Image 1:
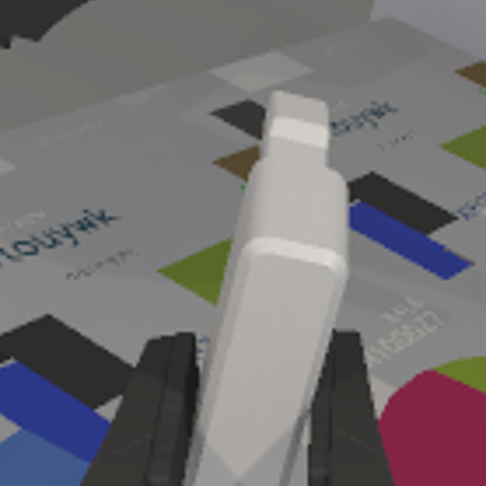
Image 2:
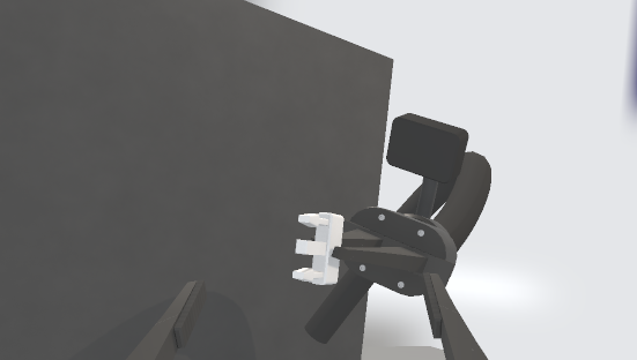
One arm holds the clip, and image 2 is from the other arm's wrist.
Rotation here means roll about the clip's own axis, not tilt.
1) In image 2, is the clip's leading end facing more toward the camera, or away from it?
toward
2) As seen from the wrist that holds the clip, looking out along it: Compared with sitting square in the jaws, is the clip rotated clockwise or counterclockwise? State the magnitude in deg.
16° clockwise
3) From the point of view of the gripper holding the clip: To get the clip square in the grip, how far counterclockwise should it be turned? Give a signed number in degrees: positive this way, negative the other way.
+16
